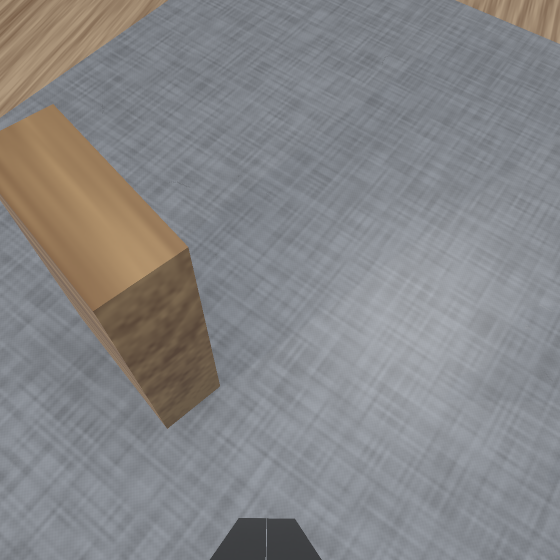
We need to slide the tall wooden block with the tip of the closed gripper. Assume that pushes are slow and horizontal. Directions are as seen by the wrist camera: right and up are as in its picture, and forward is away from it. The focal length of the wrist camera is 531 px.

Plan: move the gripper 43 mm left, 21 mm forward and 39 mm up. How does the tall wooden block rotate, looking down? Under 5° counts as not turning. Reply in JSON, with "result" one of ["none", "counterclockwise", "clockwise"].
{"result": "clockwise"}
